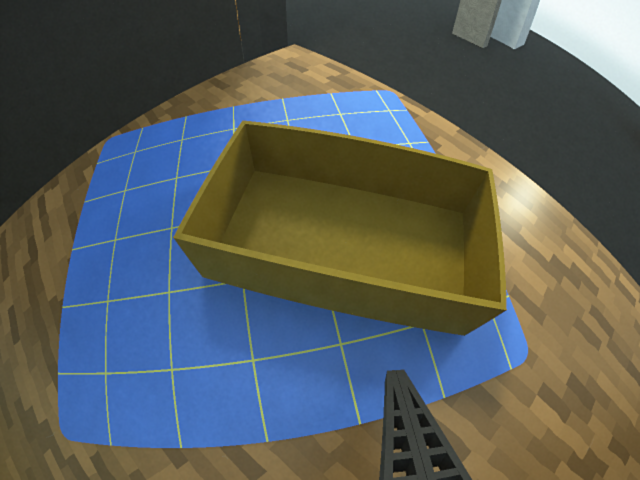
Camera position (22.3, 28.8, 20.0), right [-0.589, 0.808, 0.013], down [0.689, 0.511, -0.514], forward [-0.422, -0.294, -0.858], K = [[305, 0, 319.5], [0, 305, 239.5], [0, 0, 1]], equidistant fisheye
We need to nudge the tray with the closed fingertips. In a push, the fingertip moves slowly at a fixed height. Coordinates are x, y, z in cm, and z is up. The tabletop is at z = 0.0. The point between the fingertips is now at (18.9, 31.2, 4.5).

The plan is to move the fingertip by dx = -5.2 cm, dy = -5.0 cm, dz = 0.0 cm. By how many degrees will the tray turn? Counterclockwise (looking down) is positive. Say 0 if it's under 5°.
0

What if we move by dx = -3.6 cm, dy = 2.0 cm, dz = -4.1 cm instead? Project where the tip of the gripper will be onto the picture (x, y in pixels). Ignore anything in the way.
(431, 351)

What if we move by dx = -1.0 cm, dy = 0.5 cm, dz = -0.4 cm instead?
(410, 364)

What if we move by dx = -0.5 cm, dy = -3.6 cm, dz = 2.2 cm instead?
(346, 317)
